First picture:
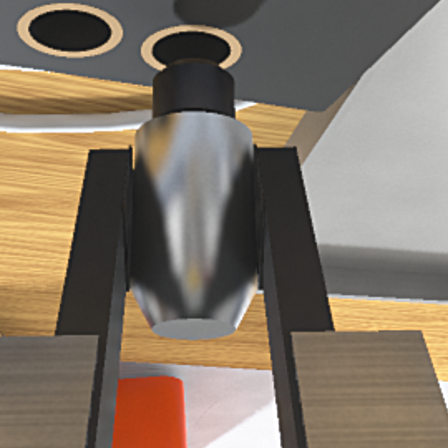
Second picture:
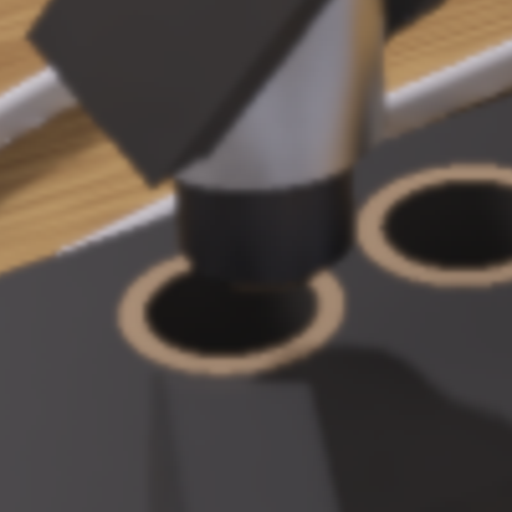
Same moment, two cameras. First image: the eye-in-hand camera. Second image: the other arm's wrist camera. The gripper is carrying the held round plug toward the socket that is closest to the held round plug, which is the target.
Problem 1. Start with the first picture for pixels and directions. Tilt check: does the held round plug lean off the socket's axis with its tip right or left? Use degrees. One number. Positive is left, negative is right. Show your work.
Tip at [193, 72]
30 mm back along its center line: [193, 219]
If it were straight, that would be at [195, 219]
The difference has a component of 1.8 px left
At about 5.6 px/mm, that's 1.8 / 5.6 = 0.3 mm
Its tail end leans asin(0.3 / 30) = 1° that way, so its tip points right
So: -1

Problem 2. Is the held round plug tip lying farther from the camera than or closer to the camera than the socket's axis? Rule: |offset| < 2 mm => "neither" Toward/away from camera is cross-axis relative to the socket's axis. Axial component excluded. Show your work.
The first picture: tip at [193, 72], socket at [191, 51]
The second picture: tip at [267, 258], socket at [231, 308]
Let g be the gap along the axis, d the offset away from the first picture's camera, and s the offset to the right in the first picture
s ≈ 0.4 mm
In the first picture it looks 4.0 mm out along the axis: 0.87 g + 0.5 d = 4.0
In the second picture it looks 3.5 mm across the axis (right is positive): -0.71 d - 0.7 s = 3.5
Solving: g = 7.7 mm, d = -5.3 mm
So: closer

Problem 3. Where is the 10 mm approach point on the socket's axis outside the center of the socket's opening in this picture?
[191, 95]

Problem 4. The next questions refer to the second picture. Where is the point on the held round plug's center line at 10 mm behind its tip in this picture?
[261, 161]

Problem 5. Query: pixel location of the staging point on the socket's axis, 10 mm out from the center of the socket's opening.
[223, 215]

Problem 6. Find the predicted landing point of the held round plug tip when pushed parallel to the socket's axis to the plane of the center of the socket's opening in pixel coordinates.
[273, 330]

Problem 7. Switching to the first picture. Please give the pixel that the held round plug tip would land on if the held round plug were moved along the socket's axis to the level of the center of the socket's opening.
[193, 37]

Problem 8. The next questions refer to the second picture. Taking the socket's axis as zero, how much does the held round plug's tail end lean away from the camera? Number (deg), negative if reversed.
0
